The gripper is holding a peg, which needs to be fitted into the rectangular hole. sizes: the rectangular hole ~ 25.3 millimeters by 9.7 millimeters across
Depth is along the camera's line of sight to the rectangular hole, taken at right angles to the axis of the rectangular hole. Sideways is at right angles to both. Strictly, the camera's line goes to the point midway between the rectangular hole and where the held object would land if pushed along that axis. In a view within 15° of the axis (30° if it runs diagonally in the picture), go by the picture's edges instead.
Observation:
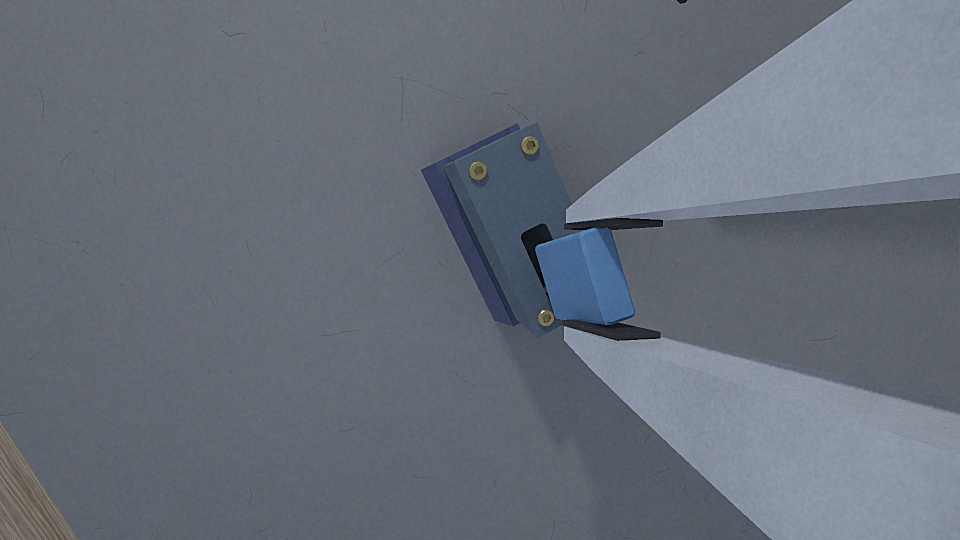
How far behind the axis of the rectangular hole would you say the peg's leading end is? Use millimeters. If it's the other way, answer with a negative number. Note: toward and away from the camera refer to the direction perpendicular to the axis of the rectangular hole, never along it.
4
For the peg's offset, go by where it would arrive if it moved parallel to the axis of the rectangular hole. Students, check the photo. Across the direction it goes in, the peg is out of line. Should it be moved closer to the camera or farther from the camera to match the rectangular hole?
Closer
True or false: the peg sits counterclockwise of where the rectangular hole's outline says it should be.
False.
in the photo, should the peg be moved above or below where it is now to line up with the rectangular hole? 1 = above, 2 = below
1
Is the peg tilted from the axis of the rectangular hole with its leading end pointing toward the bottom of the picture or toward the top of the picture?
Down
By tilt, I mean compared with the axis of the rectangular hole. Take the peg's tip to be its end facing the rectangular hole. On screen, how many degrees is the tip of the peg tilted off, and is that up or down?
11°, down
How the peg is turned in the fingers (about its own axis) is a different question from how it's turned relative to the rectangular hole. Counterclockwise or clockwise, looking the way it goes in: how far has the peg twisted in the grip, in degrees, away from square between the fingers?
counterclockwise, 17 degrees
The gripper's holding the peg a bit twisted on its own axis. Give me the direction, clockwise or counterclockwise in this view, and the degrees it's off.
Counterclockwise, 17°
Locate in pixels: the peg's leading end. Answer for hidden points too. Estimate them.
(556, 279)
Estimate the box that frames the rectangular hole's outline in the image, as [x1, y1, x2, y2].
[519, 221, 574, 302]
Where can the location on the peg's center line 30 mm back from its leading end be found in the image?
(598, 275)
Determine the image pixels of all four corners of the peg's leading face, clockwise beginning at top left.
(536, 248), (557, 242), (577, 310), (556, 316)
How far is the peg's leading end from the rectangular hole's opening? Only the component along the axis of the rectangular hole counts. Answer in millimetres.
3 mm
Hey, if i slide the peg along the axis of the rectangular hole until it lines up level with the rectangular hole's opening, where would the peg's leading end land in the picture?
(553, 277)
